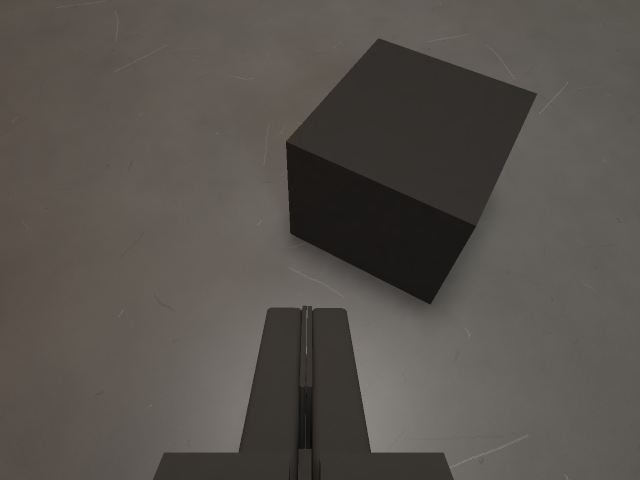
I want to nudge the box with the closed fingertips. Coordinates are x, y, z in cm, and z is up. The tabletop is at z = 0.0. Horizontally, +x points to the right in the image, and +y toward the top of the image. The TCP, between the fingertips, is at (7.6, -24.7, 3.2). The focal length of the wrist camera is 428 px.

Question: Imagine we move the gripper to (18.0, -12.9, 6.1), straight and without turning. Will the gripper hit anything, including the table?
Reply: Yes.

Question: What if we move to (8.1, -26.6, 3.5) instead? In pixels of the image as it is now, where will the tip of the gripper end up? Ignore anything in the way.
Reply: (321, 386)

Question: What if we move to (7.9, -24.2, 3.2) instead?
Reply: (317, 316)
